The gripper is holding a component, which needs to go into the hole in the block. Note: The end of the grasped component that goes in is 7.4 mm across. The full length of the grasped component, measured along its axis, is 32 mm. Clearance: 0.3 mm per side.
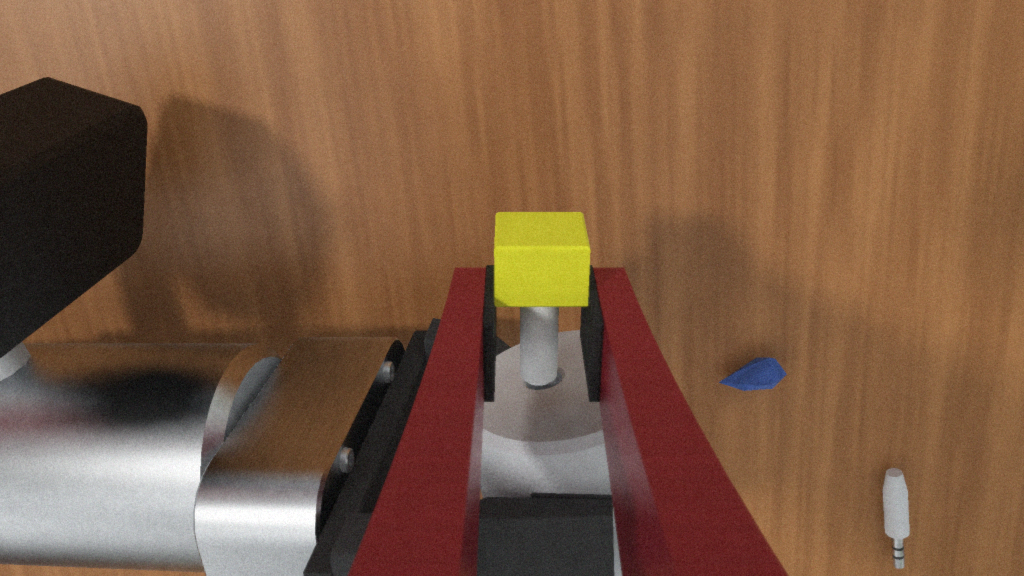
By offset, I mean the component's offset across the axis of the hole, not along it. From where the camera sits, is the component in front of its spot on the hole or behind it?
in front
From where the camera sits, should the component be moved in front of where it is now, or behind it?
behind
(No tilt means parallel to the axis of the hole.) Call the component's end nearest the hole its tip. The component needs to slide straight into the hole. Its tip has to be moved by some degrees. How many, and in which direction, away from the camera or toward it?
2 degrees, toward the camera.
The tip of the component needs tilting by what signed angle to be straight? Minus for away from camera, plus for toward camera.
+2°
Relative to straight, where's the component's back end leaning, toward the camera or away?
It's leaning toward the camera.
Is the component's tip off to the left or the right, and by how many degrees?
The left, 12°
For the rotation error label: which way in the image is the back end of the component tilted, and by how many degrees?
Right, 12°
